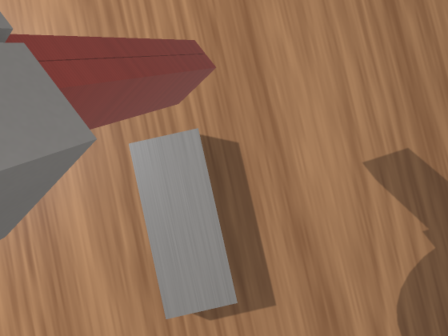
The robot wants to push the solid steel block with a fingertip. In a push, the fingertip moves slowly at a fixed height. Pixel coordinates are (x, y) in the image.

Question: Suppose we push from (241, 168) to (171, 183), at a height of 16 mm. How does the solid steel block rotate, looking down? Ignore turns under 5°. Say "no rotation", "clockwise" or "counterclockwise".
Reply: counterclockwise

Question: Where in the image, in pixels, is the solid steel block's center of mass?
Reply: (183, 220)

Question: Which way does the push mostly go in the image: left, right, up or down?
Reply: left
